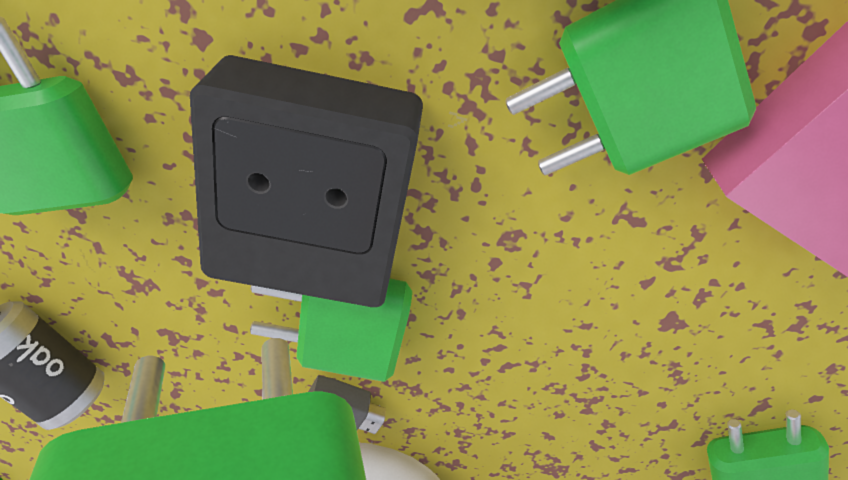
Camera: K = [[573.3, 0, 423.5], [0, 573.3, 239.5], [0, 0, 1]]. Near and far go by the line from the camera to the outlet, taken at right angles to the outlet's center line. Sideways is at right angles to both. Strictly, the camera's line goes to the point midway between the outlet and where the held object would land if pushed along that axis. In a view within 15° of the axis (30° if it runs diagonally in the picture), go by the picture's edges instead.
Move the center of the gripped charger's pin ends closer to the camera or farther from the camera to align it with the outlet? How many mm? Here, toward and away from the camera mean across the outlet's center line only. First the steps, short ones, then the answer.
Tip at [214, 354], outlet at [297, 190]
Gap along the axis ≈ 56.0 mm
Pushed straight in, it lands at [297, 176]
Its miss has a component of 13.4 px closer to the camera
Scale that way ≈ 3.4 px/mm
Offset = 13.4 / 3.4 = 3.9 mm
Answer: farther, 3.9 mm
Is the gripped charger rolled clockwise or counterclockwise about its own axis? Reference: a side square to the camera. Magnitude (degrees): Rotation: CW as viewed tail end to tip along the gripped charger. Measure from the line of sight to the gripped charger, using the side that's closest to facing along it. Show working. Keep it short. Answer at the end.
Across its tip, its midline runs from [136, 366] to [288, 344]
Square to the camera, that would run from [134, 354] to [287, 355]
So it's rolled about 12° counterclockwise
Answer: counterclockwise, 12°
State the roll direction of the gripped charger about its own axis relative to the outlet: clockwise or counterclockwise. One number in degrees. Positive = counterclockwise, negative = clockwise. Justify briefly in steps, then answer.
Across its tip, its midline runs from [136, 366] to [288, 344]
Matched to the outlet, that would run from [134, 357] to [288, 352]
So it's rolled about 9° counterclockwise
Answer: 9
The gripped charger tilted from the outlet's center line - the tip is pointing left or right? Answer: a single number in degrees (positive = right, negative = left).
-13
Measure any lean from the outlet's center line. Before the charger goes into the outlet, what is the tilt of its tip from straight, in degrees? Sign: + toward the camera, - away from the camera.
-14°
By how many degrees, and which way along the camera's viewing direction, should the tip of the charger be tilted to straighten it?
14° toward the camera
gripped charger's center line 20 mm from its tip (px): [206, 456]
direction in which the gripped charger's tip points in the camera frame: [-0.25, -0.50, 0.83]
